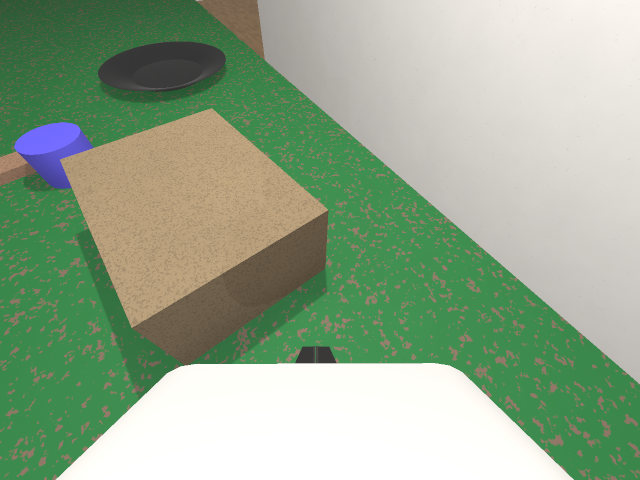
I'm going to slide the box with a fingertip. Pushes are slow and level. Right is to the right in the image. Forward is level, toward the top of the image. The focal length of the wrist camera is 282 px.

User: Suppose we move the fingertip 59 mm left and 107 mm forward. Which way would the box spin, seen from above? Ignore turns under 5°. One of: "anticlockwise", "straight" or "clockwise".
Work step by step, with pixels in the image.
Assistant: The push goes from (315, 356) to (235, 200).
In the image, it goes mostly up.
The center of mass is at (200, 217). Projected to the push's height, it's at (187, 188).
The push's line passes right of the center of mass.
Pushing up, right of the center of mass, turns it counterclockwise.
Answer: anticlockwise

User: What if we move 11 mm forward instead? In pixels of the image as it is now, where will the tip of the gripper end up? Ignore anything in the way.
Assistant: (316, 334)

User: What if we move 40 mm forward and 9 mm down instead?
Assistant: (316, 292)

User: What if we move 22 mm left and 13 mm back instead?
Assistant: (267, 386)

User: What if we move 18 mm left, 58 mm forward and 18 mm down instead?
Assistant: (289, 272)

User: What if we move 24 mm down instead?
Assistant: (315, 368)

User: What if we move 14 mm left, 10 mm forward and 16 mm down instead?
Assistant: (290, 346)

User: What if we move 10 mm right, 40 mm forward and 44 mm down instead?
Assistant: (330, 315)

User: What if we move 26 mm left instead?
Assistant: (262, 356)
